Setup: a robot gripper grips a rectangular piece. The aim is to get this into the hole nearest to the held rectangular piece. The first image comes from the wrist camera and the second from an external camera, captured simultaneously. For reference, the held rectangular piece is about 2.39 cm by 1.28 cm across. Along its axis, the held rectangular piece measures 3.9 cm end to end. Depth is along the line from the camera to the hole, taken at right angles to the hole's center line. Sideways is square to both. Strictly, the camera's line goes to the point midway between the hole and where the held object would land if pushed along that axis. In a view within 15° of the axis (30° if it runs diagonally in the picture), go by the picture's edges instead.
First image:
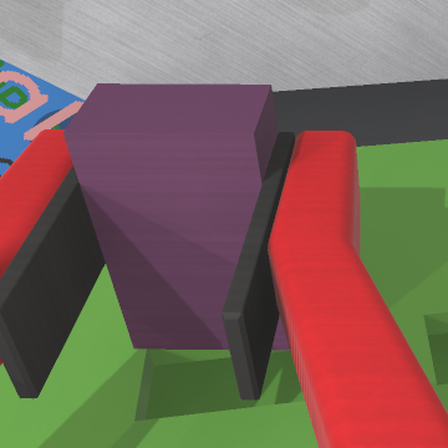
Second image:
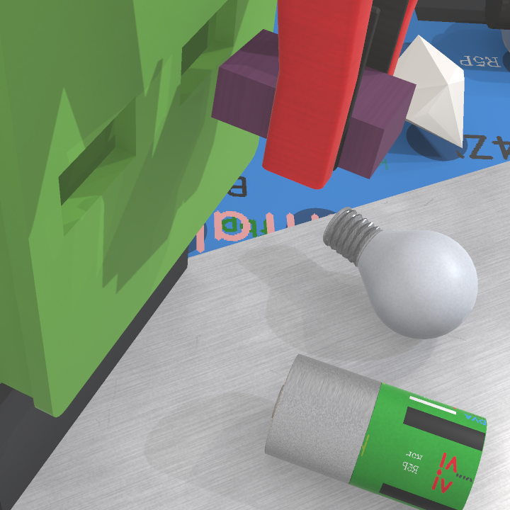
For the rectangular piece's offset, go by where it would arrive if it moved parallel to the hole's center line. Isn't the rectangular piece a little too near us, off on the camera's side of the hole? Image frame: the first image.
No
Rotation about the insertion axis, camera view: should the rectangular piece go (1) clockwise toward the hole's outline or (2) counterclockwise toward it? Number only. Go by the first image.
2
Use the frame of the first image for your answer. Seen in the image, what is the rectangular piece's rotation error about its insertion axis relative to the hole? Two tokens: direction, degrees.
clockwise 9
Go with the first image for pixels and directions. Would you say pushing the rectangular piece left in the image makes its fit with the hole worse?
No
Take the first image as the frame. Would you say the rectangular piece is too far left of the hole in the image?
No
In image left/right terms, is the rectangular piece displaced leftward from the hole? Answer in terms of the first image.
No
